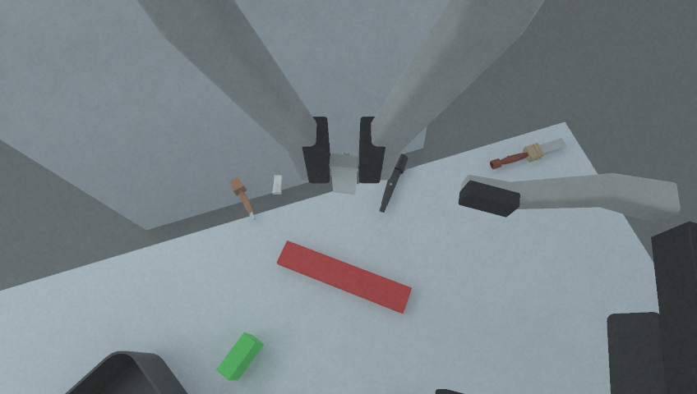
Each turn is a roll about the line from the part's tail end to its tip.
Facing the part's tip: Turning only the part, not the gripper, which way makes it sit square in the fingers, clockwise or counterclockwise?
Clockwise

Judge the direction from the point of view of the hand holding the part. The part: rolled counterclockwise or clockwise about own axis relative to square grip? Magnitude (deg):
Clockwise, 7.1°
